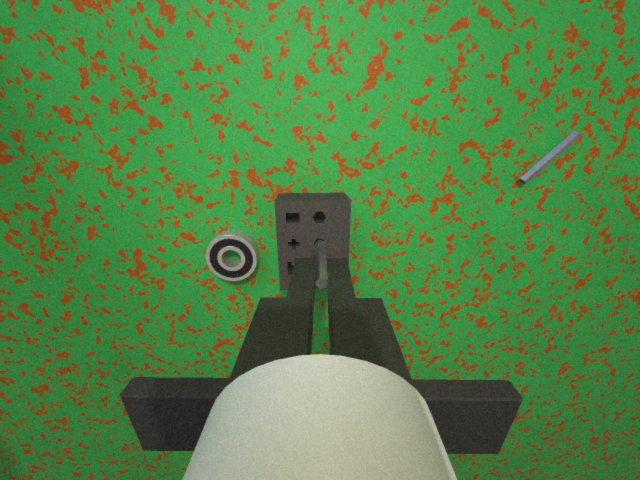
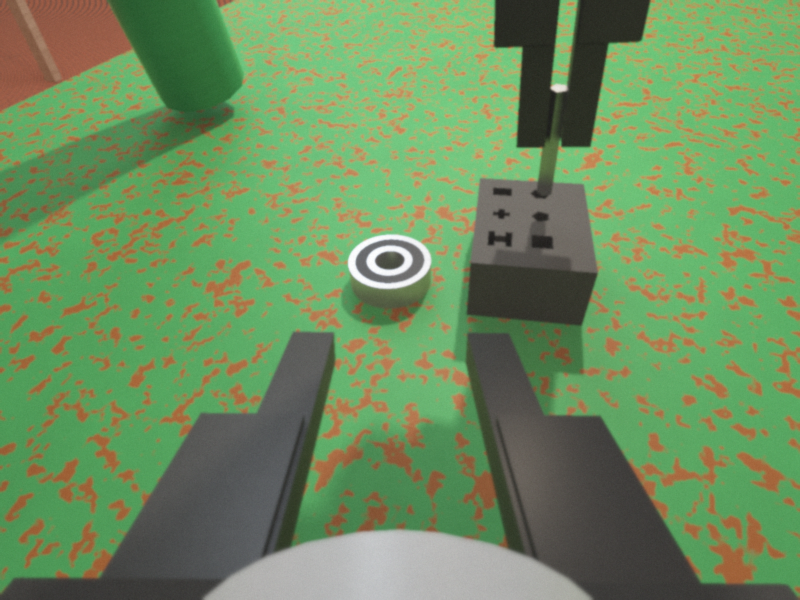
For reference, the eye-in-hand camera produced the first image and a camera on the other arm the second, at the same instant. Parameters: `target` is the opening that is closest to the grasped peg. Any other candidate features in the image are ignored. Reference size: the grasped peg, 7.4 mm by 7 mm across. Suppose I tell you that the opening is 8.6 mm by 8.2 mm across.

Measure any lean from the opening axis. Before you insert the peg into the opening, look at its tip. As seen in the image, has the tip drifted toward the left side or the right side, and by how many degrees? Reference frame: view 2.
The right side, 2 degrees

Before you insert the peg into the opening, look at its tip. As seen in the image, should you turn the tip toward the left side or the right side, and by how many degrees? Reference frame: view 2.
The left side, 2 degrees

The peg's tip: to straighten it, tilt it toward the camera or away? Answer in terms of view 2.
Toward, by 3°.

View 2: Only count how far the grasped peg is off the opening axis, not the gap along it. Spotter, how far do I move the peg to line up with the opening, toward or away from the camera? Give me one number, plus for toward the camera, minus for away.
+3.9 mm

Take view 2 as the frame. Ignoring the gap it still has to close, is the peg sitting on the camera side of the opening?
No

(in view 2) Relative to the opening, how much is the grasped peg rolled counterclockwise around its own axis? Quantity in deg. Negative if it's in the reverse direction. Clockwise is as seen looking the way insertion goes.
0
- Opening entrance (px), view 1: (319, 243)
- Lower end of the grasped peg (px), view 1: (320, 244)
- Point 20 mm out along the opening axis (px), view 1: (320, 253)
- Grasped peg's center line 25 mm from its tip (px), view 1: (320, 260)
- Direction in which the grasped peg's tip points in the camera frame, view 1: [-0.02, -0.38, 0.92]
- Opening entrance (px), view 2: (541, 216)
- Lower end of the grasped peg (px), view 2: (544, 191)
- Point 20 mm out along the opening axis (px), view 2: (547, 181)
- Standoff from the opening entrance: 12.0 mm
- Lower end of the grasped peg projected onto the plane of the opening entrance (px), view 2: (540, 212)
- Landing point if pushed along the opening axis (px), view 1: (319, 238)

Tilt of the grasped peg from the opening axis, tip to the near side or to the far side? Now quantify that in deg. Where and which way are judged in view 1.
2° to the near side

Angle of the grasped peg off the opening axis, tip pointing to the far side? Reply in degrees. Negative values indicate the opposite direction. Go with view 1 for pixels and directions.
-2

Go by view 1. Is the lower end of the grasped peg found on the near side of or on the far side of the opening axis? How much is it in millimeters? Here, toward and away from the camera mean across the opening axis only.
3.9 mm to the near side

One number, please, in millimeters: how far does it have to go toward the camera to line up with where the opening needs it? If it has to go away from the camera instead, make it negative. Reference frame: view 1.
-3.9 mm
